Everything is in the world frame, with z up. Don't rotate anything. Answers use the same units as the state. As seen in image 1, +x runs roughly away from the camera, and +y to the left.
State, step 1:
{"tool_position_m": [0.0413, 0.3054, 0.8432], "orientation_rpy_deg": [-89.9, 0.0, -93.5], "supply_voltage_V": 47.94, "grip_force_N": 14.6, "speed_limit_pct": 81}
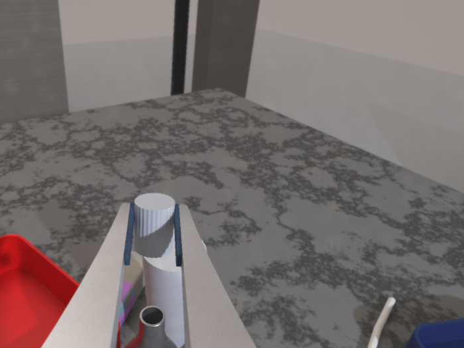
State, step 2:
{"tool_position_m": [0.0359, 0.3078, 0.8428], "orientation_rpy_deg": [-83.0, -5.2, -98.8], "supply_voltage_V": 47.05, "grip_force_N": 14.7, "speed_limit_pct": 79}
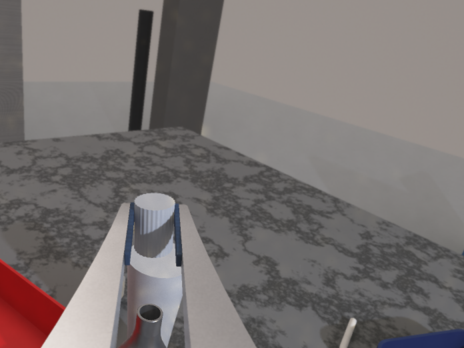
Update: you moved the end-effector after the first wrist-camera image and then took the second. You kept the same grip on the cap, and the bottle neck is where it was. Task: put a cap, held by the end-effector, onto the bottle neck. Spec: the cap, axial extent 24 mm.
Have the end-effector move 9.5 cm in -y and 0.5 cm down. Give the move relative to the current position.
[0.0000, -0.0950, -0.0050]
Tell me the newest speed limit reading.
79%
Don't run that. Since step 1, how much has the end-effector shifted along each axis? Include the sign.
[-0.0054, 0.0024, -0.0004]
